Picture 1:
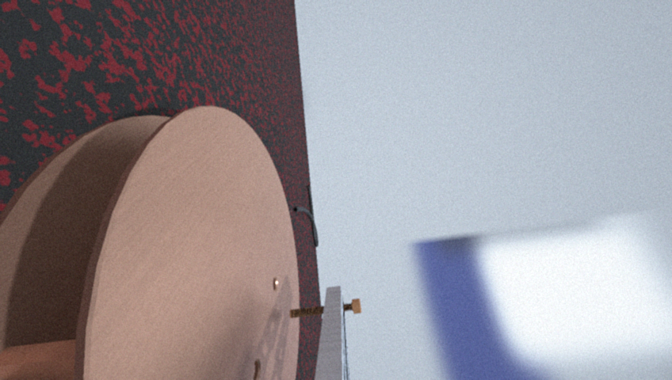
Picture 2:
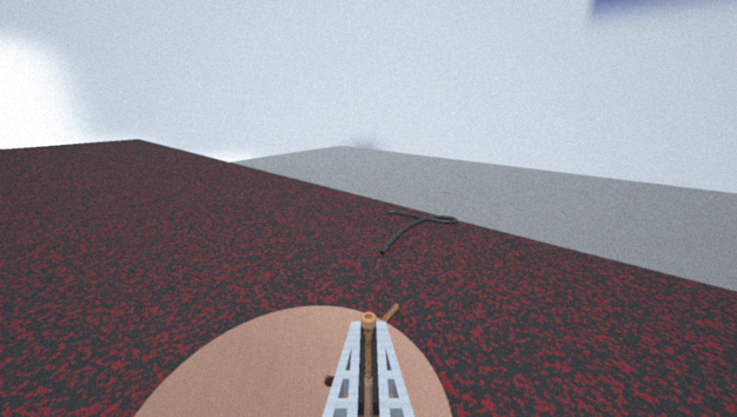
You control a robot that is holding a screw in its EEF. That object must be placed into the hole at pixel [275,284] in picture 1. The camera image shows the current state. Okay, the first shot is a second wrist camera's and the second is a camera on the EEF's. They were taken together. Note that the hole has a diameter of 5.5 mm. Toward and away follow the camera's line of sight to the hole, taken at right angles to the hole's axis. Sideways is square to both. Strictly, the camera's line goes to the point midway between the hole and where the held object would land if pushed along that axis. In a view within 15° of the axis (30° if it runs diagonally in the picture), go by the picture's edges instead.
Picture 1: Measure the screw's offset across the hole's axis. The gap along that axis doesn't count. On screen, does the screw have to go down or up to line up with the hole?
Up

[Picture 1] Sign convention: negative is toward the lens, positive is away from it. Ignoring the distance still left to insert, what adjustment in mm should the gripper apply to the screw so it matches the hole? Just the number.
-10.9
